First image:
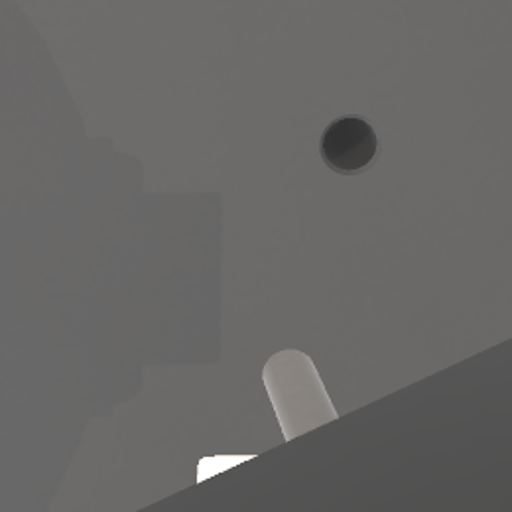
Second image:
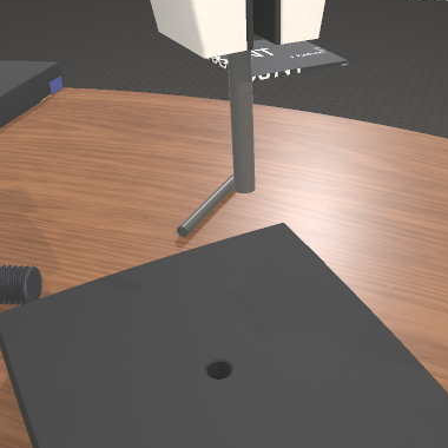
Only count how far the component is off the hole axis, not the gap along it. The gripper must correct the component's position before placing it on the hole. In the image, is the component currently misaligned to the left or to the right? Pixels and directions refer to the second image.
To the right
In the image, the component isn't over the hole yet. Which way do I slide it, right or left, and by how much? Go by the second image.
Left, 6.6 mm
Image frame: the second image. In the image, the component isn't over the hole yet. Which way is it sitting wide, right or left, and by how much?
Right, 6.6 mm
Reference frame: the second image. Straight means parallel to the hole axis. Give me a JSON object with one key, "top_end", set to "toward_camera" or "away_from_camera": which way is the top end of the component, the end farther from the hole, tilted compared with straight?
{"top_end": "away_from_camera"}
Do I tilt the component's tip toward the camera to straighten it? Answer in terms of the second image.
No.
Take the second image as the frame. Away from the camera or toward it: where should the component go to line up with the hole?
Toward it
